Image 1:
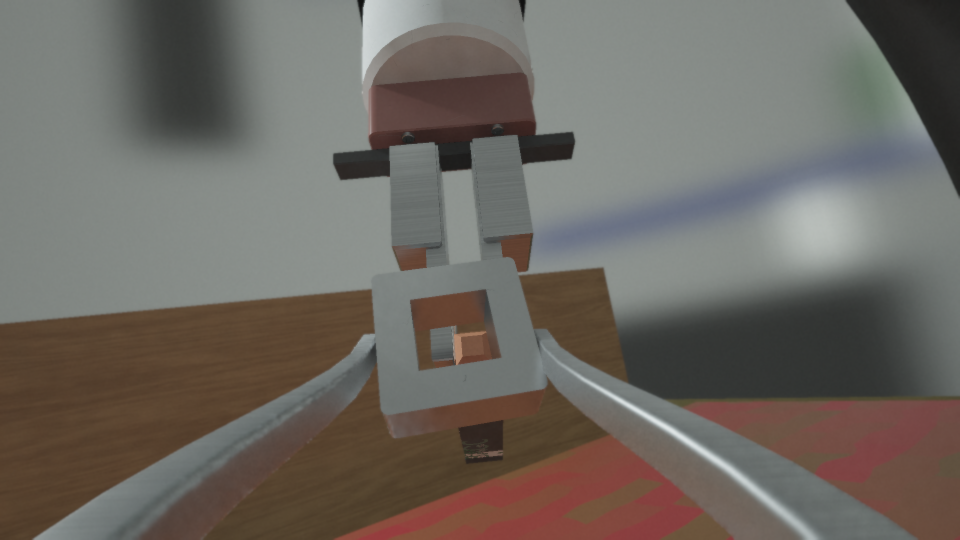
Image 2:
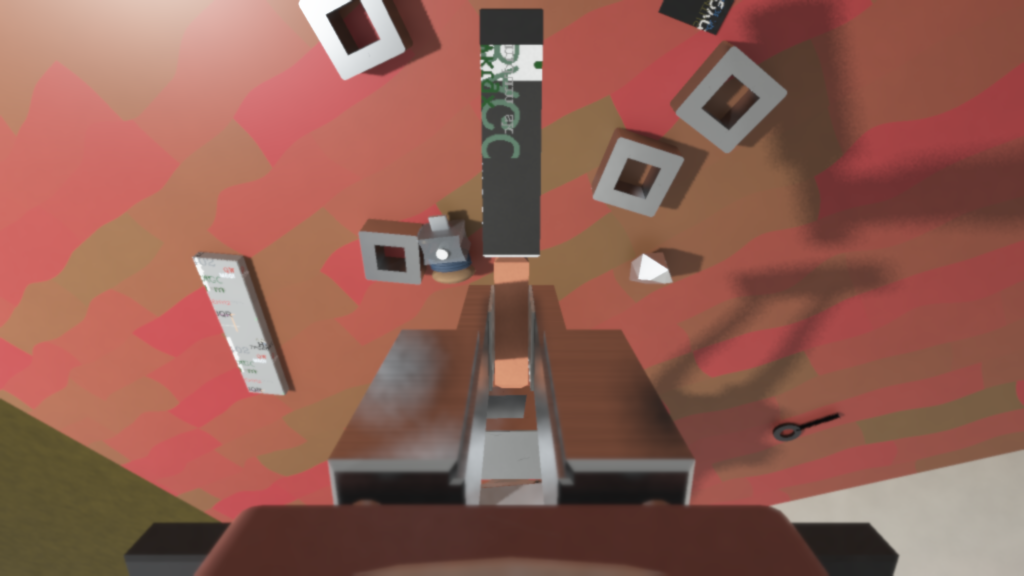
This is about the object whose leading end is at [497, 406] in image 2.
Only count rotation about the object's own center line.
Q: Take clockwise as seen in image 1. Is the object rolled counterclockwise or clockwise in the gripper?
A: counterclockwise
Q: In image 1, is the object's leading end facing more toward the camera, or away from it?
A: away
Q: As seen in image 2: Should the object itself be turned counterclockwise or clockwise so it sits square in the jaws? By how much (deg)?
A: 8° counterclockwise
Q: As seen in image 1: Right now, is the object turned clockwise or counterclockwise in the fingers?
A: counterclockwise
